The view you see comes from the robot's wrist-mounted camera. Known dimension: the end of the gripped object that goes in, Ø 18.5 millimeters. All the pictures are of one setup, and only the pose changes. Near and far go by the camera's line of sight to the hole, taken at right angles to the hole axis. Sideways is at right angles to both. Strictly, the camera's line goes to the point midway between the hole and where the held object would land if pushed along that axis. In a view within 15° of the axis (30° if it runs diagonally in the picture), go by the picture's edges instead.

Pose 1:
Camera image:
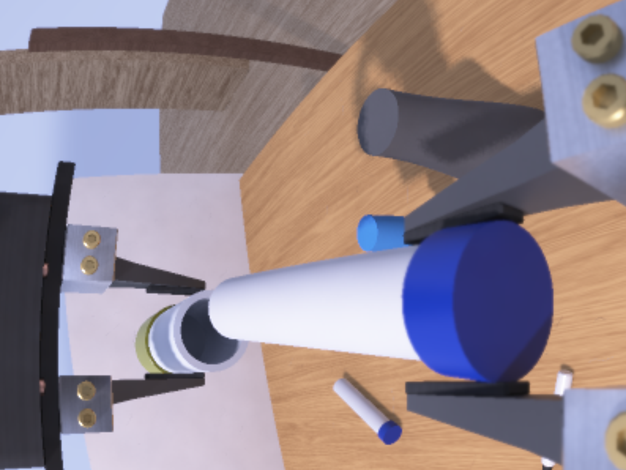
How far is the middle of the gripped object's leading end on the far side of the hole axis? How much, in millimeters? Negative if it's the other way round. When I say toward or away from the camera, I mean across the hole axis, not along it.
3.7
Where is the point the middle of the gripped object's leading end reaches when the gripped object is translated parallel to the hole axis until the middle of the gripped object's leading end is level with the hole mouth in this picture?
(218, 314)
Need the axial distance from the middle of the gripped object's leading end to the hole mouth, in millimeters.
17.3 mm

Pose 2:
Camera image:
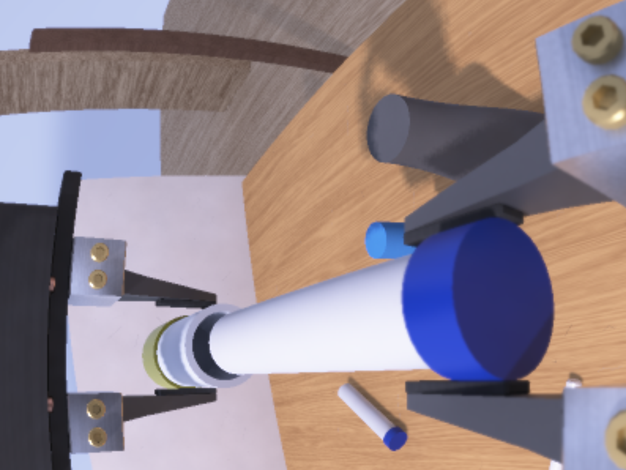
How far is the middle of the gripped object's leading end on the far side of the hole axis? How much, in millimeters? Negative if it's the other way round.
0.0
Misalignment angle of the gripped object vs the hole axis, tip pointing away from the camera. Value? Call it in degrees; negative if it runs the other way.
0
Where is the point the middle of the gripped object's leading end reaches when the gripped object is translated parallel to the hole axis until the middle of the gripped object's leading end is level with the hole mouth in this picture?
(224, 345)
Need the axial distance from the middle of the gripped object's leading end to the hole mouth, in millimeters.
11.5 mm

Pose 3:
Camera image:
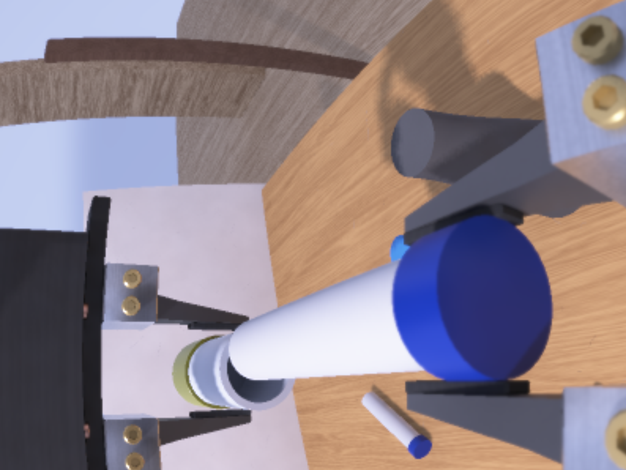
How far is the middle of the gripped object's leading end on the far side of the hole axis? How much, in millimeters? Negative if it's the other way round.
-3.2
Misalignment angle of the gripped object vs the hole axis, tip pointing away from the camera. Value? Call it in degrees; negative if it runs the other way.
2
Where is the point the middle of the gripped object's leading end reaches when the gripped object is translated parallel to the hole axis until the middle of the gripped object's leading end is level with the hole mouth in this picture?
(247, 351)
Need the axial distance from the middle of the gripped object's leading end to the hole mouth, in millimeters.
8.6 mm

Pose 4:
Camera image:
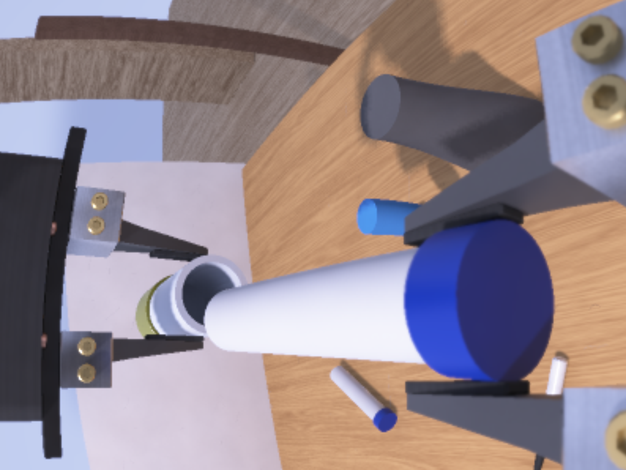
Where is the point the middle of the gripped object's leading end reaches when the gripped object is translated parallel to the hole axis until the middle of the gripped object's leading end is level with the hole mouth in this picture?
(212, 325)
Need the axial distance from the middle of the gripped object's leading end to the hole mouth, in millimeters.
20.1 mm

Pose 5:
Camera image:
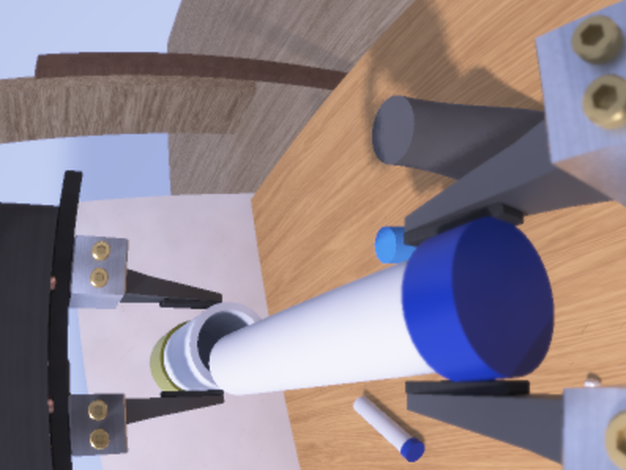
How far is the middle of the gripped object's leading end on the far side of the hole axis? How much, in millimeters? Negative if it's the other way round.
-1.9
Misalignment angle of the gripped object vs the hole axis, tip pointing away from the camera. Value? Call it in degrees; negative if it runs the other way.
-2
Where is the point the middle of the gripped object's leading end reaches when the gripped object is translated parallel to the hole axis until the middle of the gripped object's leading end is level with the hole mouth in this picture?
(231, 365)
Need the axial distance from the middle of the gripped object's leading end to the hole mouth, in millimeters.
6.2 mm

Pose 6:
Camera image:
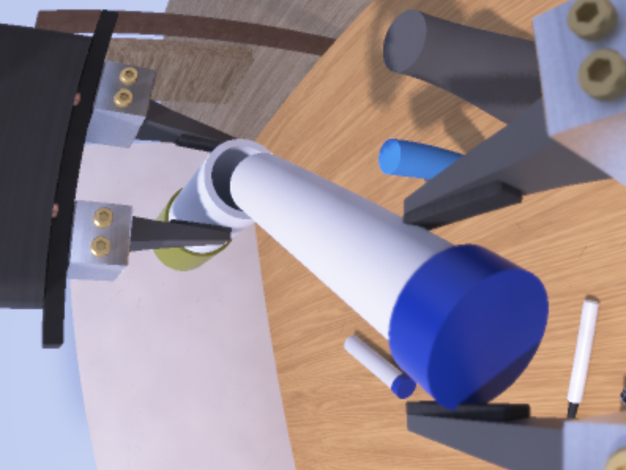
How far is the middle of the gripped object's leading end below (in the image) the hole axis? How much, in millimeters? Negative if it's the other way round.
4.3
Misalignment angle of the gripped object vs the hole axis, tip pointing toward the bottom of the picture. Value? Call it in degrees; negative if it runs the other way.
-32
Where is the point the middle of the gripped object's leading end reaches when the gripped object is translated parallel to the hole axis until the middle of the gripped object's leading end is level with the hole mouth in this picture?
(248, 191)
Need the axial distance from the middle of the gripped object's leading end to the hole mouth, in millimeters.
8.4 mm

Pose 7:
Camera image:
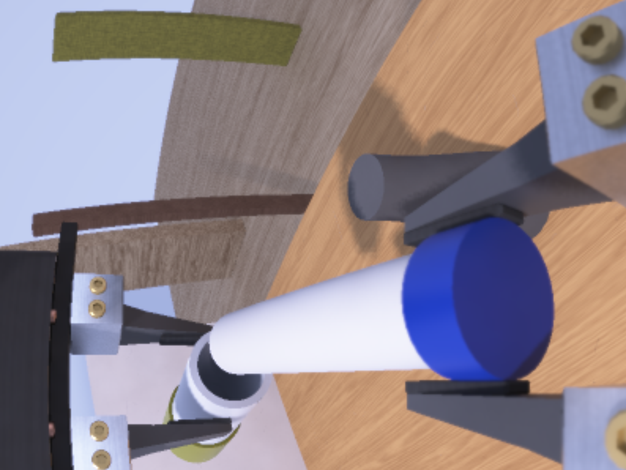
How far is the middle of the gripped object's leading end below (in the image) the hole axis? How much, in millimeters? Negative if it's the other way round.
-4.2
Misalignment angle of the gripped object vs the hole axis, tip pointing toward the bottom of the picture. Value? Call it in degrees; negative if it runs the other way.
-18
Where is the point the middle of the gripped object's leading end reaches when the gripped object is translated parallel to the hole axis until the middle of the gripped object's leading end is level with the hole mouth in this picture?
(231, 354)
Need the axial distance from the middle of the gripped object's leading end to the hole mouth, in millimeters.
8.2 mm

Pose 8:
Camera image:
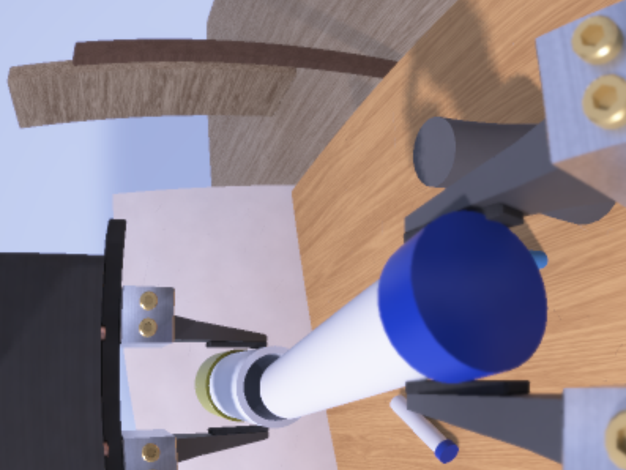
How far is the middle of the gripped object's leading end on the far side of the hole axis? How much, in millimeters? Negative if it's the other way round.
0.7
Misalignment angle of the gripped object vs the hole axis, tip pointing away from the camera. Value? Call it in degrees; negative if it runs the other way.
6
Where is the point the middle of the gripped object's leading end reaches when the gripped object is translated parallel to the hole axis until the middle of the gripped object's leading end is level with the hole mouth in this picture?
(277, 388)
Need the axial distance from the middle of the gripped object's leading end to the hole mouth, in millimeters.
10.2 mm
